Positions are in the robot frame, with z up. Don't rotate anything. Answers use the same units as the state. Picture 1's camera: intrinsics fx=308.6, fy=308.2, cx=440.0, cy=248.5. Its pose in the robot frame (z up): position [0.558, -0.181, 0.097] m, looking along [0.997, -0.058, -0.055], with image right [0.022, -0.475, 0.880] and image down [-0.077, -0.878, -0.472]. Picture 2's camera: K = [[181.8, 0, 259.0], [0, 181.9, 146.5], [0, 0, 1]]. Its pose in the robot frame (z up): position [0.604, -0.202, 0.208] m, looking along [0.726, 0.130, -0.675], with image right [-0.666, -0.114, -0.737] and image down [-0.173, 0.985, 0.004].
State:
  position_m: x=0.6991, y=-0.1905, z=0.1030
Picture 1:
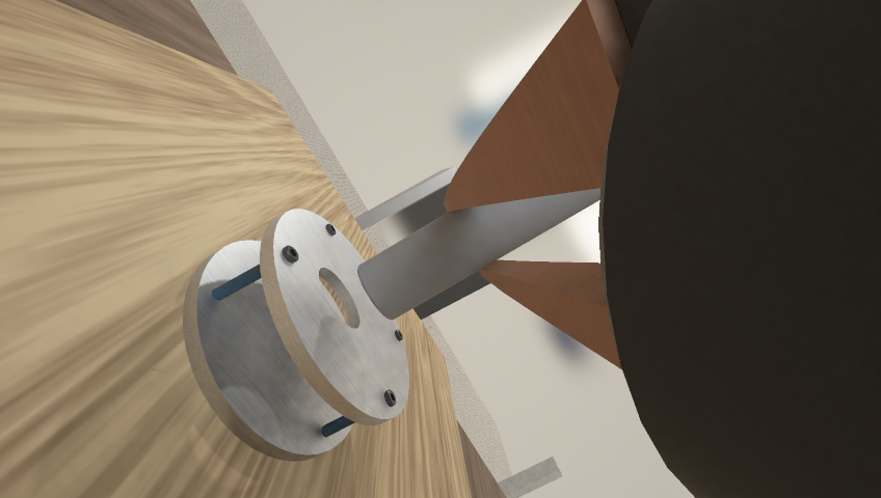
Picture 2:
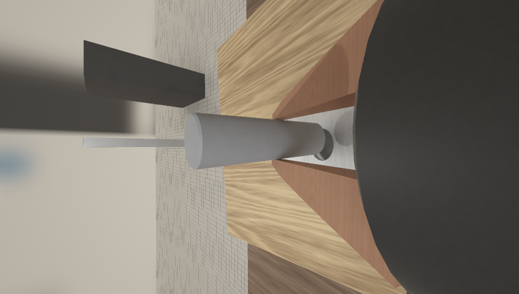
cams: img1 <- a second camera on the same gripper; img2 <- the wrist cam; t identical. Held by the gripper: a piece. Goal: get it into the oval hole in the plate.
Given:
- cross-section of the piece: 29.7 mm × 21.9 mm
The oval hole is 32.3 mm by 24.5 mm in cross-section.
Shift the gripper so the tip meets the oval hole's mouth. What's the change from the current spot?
x=0.0004, y=0.0056, z=-0.0151
